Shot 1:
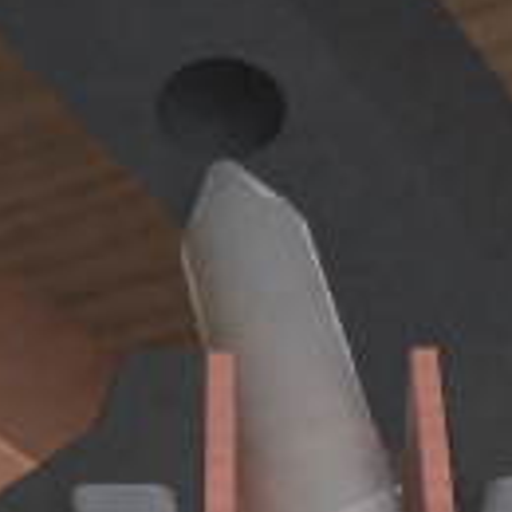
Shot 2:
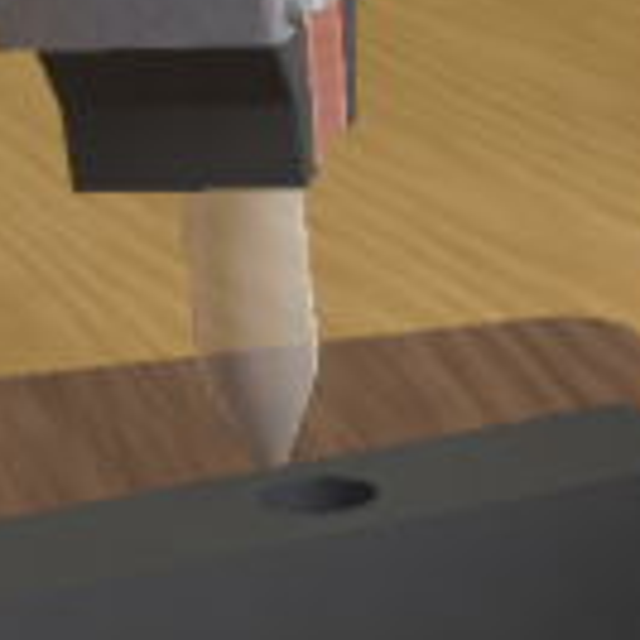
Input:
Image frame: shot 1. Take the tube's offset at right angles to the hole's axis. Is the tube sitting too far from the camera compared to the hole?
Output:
Yes
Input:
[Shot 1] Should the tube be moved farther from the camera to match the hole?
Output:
No
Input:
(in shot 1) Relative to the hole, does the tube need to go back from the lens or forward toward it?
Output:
Forward toward the lens, 4.4 mm.
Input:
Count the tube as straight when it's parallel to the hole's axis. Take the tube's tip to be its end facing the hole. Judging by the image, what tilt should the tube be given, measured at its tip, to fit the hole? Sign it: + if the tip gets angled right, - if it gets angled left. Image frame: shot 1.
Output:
11°
